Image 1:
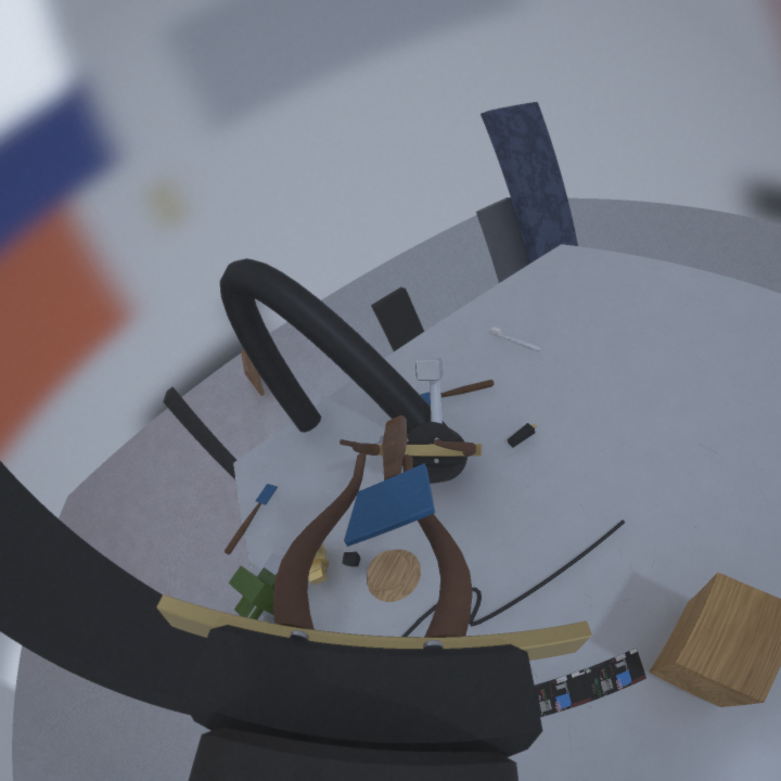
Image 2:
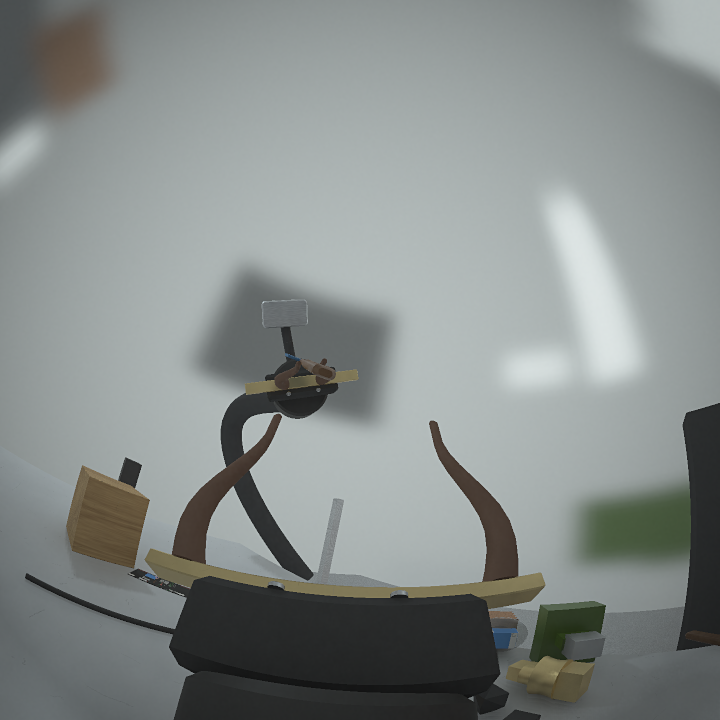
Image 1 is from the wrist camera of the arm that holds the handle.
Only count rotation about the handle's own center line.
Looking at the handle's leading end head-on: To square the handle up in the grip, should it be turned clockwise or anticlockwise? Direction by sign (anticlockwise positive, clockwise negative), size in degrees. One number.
+27.4
